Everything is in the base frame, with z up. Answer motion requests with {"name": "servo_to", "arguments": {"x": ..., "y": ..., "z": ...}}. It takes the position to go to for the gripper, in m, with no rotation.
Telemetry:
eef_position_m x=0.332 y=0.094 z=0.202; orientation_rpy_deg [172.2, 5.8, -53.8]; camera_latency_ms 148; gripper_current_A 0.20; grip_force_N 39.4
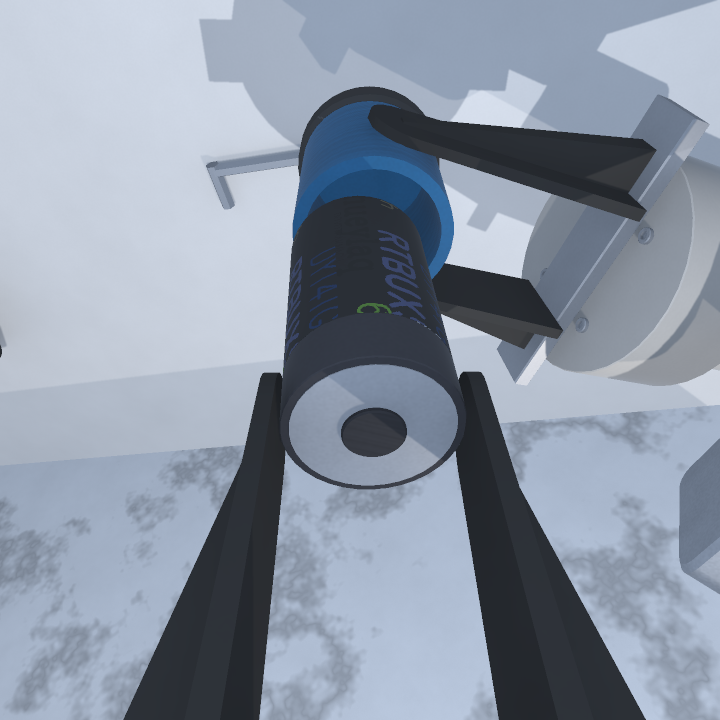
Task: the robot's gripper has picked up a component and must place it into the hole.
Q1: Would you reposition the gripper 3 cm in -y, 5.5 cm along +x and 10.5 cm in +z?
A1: {"name": "servo_to", "arguments": {"x": 0.387, "y": 0.064, "z": 0.307}}
